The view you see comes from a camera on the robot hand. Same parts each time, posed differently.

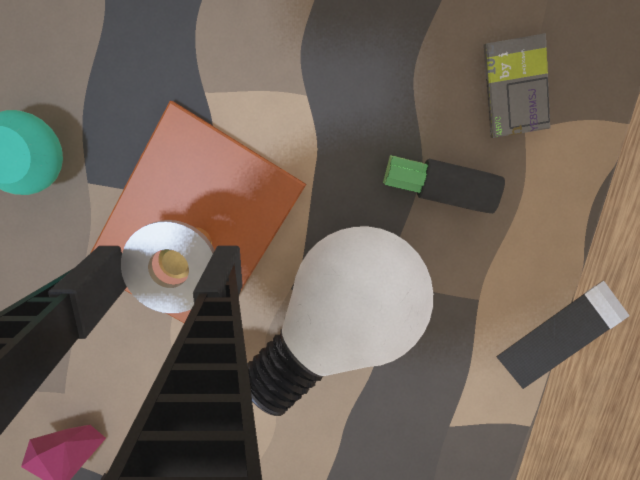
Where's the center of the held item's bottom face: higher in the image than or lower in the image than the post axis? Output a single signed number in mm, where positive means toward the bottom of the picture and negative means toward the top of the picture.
0.0
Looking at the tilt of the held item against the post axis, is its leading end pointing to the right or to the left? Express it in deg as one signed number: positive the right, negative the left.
0.0
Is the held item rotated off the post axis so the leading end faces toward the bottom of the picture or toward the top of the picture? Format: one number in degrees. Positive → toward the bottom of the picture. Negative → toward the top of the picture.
0.0
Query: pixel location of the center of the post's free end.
(175, 262)

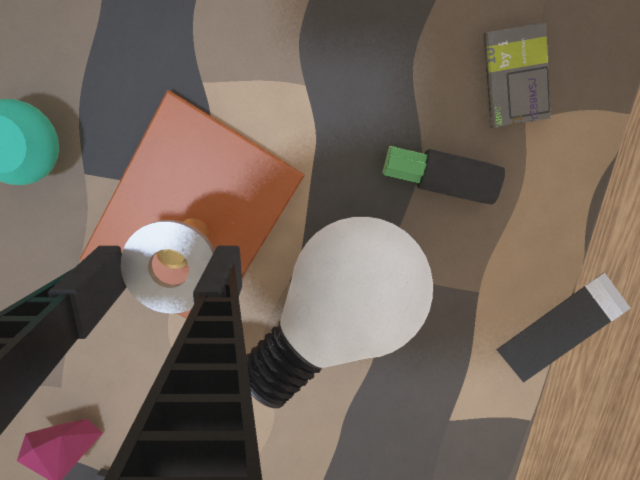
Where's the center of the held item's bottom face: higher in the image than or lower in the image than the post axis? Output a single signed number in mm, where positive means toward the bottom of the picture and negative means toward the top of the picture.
4.1
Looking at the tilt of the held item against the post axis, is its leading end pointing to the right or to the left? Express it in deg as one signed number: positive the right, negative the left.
-0.4
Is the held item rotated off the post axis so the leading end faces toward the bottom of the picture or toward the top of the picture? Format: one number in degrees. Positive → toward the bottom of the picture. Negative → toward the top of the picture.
0.8
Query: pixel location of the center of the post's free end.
(172, 252)

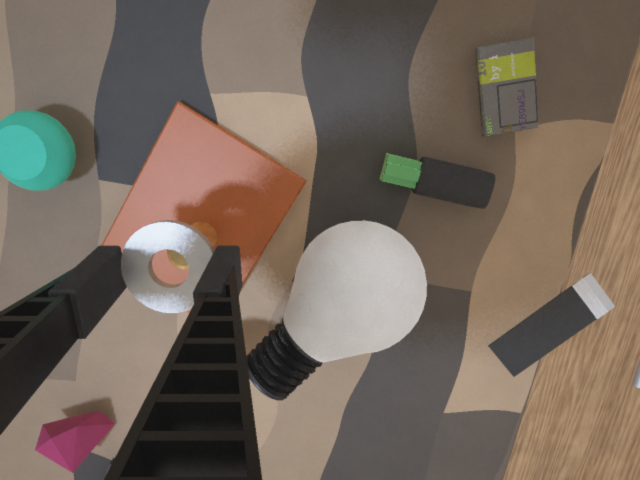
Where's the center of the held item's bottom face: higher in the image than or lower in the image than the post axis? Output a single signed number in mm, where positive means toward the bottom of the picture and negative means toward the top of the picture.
0.1
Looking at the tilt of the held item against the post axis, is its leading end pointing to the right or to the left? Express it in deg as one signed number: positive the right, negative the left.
0.0
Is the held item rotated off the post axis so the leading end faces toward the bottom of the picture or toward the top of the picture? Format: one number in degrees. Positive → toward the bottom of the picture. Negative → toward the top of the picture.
-0.1
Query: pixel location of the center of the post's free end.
(182, 254)

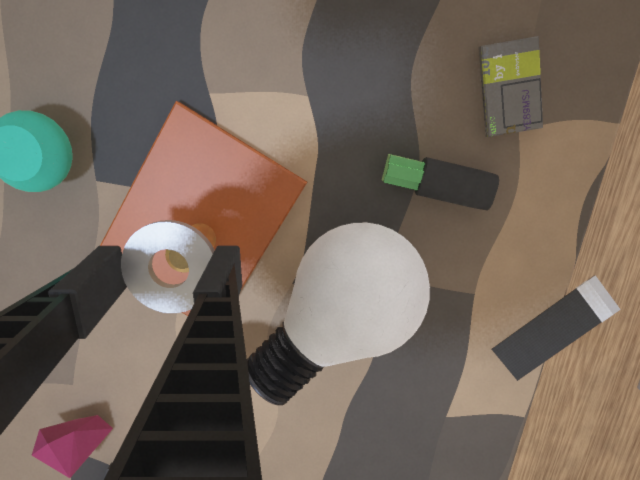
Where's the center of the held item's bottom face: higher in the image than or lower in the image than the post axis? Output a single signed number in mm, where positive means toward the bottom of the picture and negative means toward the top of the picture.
0.0
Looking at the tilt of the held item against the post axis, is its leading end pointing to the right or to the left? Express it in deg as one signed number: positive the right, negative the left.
0.4
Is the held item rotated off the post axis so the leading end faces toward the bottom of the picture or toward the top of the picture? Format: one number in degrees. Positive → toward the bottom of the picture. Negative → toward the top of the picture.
0.0
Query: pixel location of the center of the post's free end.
(181, 257)

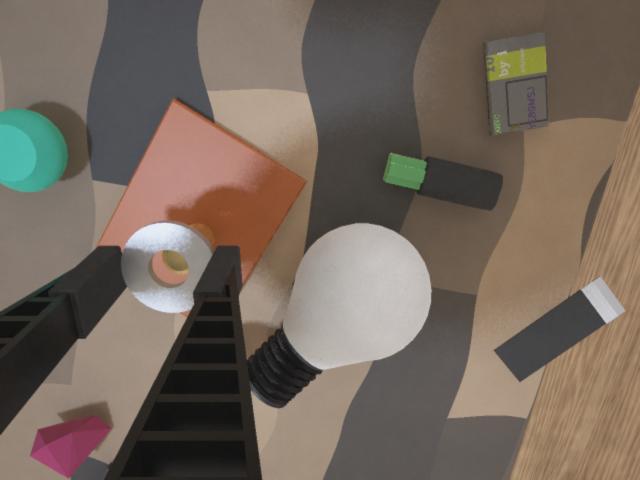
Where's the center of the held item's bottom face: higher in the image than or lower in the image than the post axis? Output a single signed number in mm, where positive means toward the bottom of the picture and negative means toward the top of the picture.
0.0
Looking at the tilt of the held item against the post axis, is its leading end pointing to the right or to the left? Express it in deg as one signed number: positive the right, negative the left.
0.4
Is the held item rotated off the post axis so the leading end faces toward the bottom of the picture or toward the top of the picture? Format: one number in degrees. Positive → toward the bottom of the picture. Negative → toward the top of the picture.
-1.4
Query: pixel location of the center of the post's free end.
(178, 258)

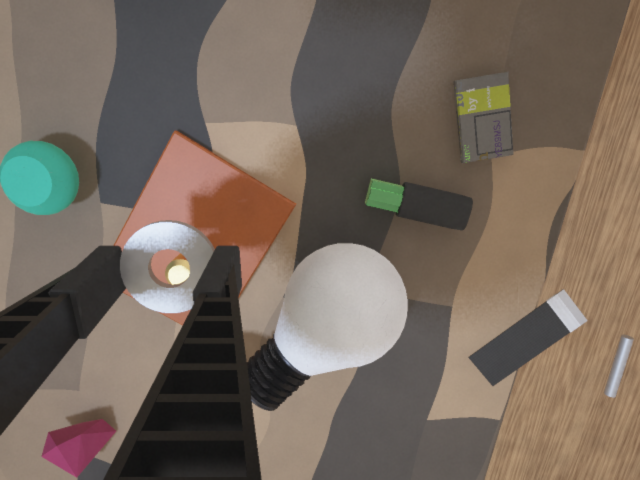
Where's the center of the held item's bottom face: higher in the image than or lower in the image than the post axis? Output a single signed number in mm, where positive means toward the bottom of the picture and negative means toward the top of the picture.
-12.6
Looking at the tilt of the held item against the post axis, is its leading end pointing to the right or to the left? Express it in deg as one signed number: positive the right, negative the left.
-4.3
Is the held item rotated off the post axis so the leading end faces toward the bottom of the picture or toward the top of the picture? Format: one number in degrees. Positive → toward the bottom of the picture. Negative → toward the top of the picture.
0.2
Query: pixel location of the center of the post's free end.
(179, 276)
